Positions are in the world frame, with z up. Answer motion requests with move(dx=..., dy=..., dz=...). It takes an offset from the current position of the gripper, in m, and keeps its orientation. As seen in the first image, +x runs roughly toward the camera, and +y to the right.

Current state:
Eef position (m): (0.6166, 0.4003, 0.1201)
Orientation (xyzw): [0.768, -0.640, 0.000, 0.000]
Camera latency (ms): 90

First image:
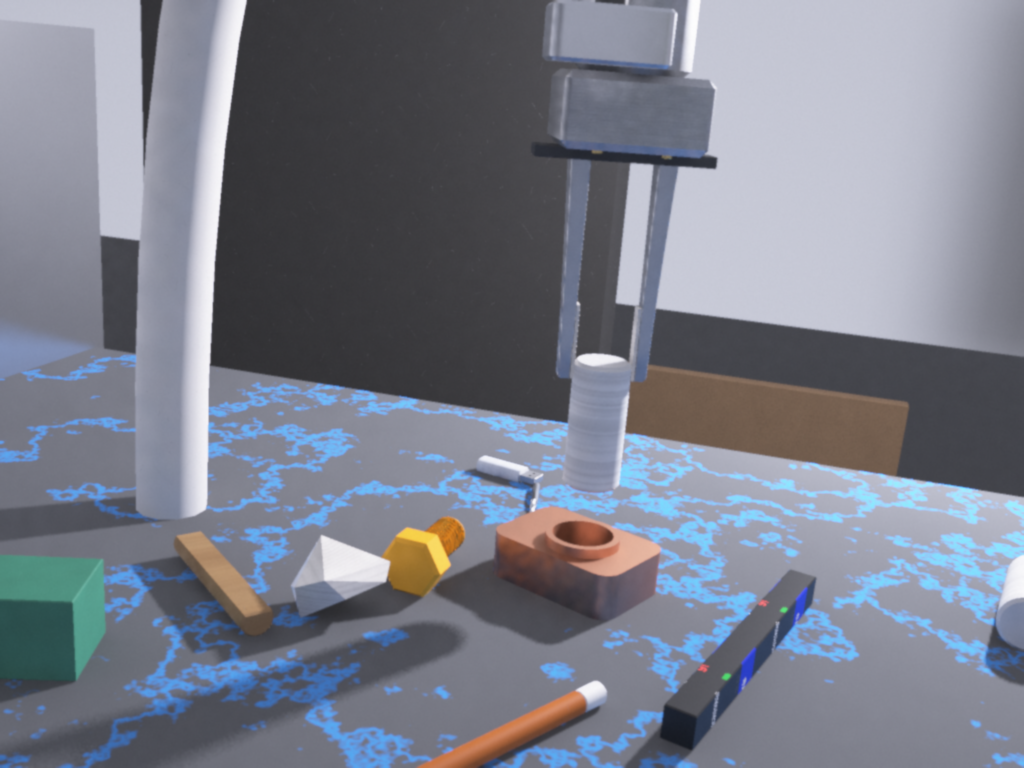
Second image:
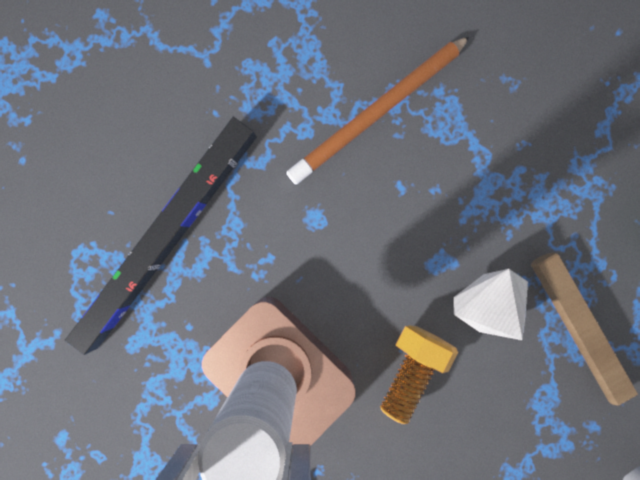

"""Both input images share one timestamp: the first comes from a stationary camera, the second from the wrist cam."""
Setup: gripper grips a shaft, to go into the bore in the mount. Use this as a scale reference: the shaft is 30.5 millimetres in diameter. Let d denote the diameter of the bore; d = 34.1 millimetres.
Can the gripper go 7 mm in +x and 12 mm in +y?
move(dx=0.0070, dy=0.0120, dz=0.0000)
